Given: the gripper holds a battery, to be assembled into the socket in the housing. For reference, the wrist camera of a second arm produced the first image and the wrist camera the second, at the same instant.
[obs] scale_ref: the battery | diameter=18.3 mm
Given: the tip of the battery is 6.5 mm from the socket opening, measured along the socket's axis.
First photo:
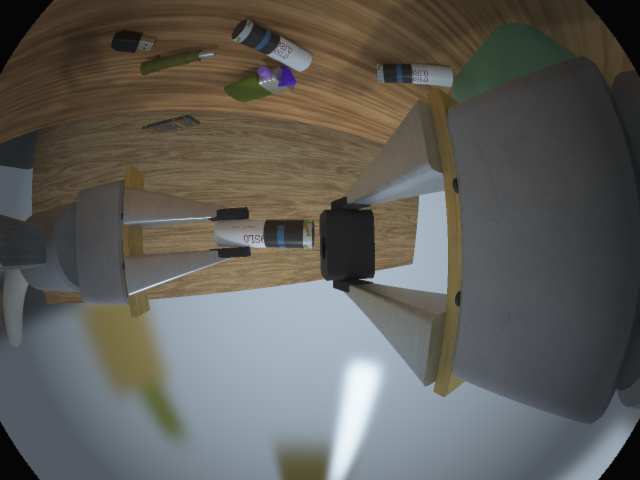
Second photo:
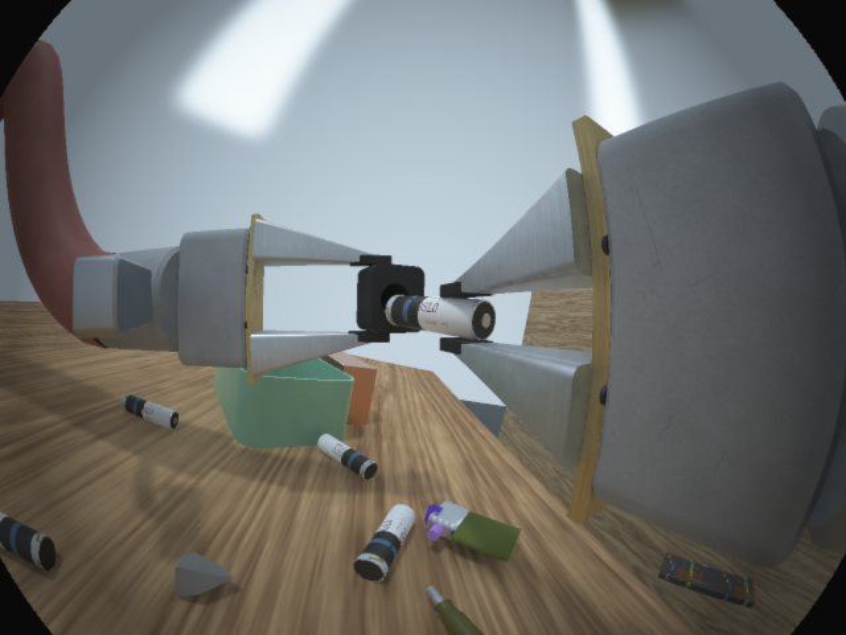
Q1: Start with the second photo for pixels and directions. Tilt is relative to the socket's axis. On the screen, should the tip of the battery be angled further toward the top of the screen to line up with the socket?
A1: No
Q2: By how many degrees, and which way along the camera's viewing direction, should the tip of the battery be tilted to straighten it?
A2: 9° away from the camera
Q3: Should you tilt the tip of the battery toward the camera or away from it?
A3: away
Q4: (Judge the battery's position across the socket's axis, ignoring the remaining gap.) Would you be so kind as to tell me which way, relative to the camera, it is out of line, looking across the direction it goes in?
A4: Toward the camera
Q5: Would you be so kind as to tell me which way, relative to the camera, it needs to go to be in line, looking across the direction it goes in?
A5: Away from the camera
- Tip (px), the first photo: [313, 234]
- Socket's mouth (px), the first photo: [323, 244]
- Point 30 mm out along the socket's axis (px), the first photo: [276, 245]
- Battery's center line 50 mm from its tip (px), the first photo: [239, 233]
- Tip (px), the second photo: [397, 310]
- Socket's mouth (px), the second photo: [395, 299]
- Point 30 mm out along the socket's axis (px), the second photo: [420, 298]
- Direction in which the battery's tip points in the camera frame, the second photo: [-0.64, -0.11, 0.76]
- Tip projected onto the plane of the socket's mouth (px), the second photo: [393, 310]
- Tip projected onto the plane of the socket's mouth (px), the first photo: [323, 233]
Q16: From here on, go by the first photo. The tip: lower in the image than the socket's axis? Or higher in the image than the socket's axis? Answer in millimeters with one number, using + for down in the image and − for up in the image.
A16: -7
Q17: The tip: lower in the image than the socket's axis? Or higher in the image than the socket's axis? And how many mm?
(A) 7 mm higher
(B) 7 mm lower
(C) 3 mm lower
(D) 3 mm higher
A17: A
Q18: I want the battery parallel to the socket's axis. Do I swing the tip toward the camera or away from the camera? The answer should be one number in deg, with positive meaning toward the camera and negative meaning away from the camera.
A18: -9
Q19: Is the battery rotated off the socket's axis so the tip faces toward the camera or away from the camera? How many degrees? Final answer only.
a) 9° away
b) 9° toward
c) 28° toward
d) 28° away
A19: b
